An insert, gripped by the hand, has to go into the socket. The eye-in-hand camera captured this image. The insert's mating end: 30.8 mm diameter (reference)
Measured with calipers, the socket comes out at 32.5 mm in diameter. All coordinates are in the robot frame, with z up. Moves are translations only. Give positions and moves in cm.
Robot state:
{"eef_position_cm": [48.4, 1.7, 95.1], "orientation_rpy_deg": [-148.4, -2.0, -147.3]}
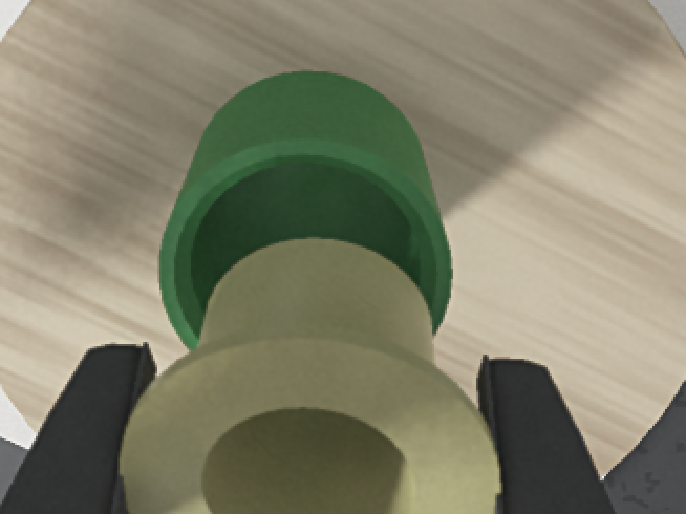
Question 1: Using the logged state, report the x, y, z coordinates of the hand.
[48.4, 1.7, 95.1]
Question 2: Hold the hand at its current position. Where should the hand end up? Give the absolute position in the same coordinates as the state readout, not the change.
[48.4, 1.7, 95.1]
